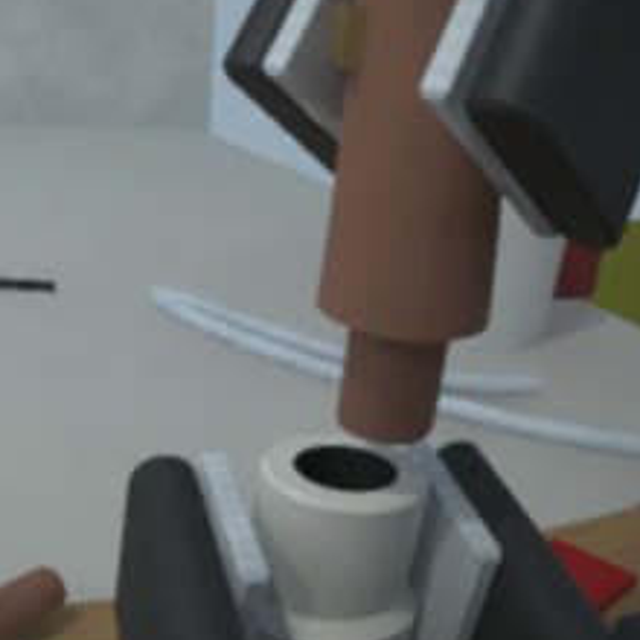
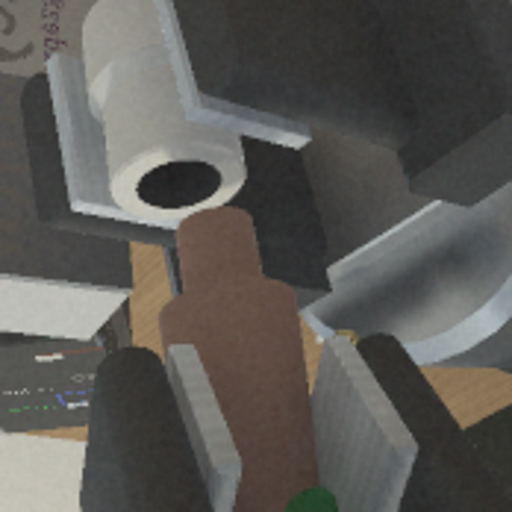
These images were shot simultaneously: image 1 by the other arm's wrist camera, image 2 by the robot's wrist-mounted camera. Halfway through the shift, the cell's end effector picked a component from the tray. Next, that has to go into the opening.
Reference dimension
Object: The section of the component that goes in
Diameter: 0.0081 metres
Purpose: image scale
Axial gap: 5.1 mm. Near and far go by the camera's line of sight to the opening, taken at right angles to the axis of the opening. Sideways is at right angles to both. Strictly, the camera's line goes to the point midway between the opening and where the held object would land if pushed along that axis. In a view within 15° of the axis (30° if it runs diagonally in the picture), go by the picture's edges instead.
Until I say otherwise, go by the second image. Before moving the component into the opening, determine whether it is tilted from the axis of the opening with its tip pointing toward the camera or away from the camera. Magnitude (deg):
toward, 1.4°

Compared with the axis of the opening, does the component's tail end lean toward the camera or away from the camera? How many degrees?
away, 1.4°
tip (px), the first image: [383, 424]
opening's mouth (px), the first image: [345, 467]
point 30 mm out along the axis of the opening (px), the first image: [392, 108]
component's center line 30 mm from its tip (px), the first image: [431, 45]
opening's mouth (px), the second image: [179, 185]
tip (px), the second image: [213, 225]
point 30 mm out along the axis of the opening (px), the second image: [212, 457]
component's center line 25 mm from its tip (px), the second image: [248, 457]
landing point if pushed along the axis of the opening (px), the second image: [207, 184]
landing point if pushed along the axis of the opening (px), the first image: [373, 480]
